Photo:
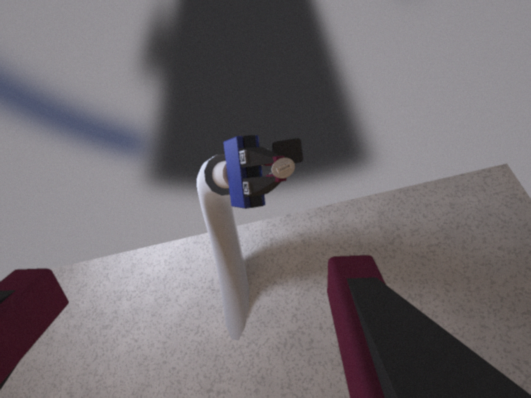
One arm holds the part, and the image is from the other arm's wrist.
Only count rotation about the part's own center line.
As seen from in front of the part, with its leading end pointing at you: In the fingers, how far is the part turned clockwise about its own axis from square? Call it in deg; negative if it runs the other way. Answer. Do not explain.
-18
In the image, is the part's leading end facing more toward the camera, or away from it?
Toward
